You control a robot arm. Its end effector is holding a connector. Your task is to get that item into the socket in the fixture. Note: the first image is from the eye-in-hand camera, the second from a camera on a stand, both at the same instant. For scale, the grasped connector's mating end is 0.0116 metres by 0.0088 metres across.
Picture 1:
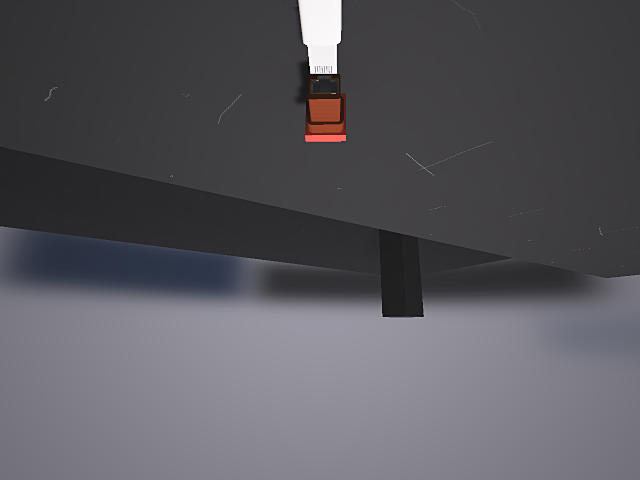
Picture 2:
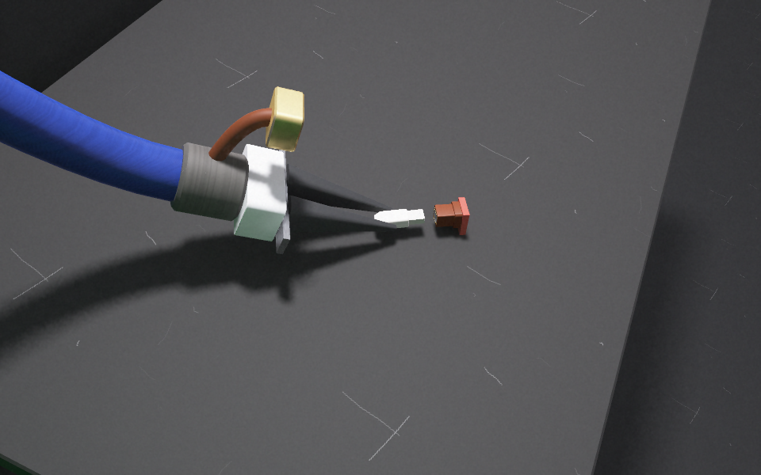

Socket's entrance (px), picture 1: (324, 86)
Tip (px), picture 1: (323, 68)
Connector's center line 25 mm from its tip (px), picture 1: (320, 9)
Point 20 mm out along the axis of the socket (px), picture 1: (323, 49)
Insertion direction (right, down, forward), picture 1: [0.04, 0.28, 0.96]
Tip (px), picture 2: (423, 216)
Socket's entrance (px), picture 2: (435, 216)
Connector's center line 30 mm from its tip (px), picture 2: (391, 219)
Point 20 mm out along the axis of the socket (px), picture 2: (414, 217)
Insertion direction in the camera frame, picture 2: [0.99, -0.06, 0.12]
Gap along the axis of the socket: 0.0111 m
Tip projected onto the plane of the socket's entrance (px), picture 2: (435, 215)
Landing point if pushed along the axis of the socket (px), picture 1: (324, 87)
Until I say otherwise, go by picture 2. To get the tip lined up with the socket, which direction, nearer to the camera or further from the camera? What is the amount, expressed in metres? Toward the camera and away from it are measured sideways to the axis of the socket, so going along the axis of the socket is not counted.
Further, 0.0005 m
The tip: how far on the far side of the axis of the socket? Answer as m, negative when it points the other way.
-0.0005
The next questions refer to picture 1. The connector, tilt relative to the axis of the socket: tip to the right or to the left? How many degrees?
Right, 0.8°
